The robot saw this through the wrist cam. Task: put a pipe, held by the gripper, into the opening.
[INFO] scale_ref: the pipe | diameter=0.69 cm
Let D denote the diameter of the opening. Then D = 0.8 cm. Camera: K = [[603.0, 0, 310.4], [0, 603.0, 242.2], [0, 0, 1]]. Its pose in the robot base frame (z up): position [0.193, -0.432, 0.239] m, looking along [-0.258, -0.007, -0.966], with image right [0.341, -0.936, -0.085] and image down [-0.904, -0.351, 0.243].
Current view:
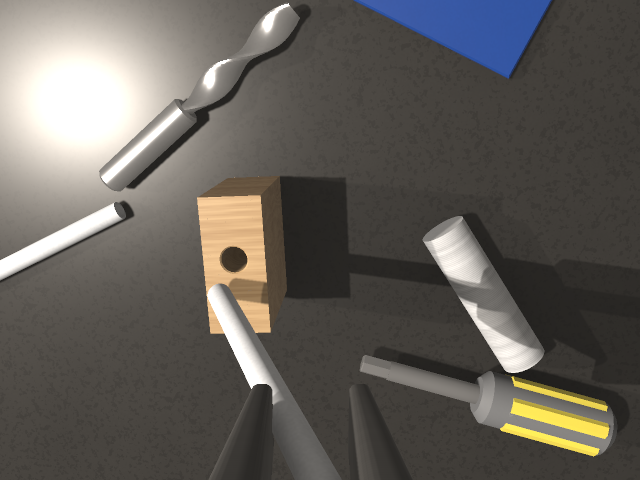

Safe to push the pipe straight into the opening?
Not yet. Swing the pipe's back end 24.2° left and 3.6° up in the image, pivoting on its tip. Move the pipe 3.3 mm right and 8.8 mm up in the image. Then slide it straight in.
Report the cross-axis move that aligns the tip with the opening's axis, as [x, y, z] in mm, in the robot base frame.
[9.5, -0.1, 0.0]
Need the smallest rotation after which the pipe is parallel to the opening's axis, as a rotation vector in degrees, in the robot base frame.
[-24, -5, 0]
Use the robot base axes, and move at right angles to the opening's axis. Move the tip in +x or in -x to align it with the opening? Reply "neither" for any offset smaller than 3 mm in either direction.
+x
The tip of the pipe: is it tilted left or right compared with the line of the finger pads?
left
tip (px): x=219, y=294
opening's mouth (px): x=234, y=259
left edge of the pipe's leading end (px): x=207, y=296
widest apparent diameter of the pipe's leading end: 24 px
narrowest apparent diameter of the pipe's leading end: 21 px
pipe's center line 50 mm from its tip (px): x=263, y=378
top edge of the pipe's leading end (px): x=219, y=283
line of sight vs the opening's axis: 19.9°
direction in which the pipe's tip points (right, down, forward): [-0.33, -0.29, 0.90]
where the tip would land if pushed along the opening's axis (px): x=224, y=287
